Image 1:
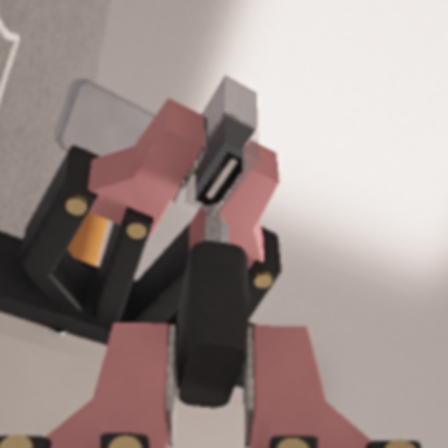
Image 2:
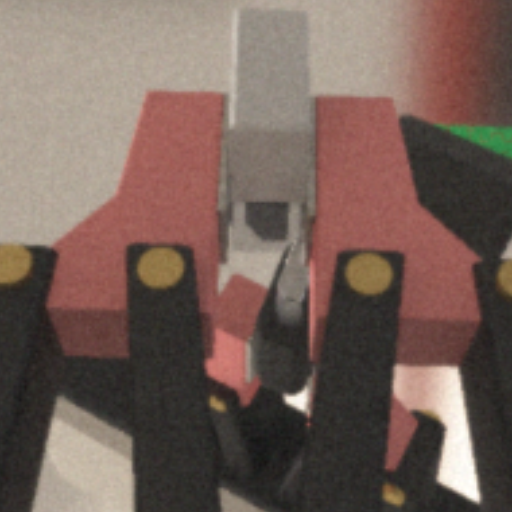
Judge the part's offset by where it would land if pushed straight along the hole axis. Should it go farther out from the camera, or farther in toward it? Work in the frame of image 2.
Farther in toward the camera, 7 mm.
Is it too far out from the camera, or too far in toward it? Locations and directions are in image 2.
Too far out from the camera, 7 mm.
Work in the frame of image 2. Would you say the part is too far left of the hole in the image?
No
